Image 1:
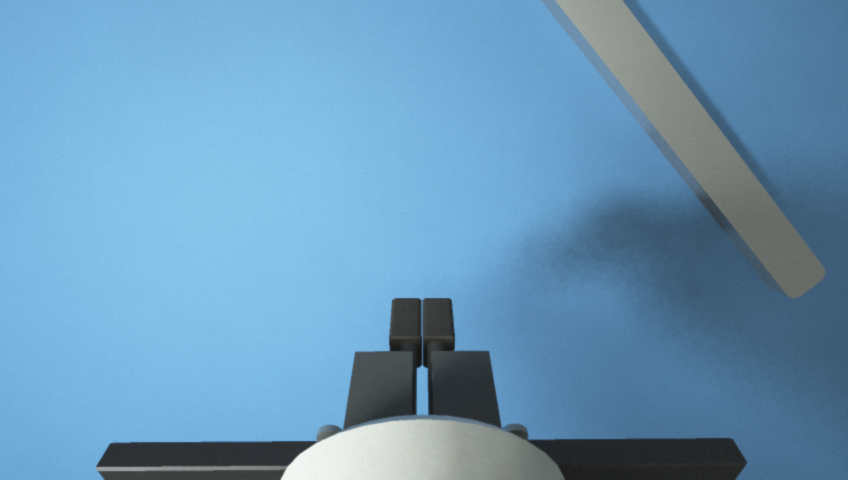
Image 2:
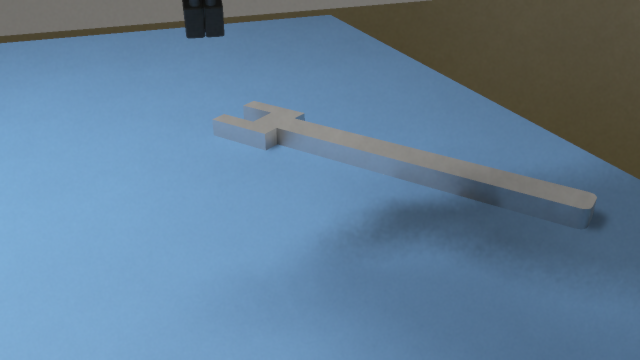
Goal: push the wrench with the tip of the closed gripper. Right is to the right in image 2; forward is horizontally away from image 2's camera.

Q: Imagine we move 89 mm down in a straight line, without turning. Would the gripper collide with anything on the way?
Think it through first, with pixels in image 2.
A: Path of the gripper's tip: (204, 30) to (220, 192)
Height above the table: 121 mm to 33 mm
Nothing is in the way.
Answer: No.
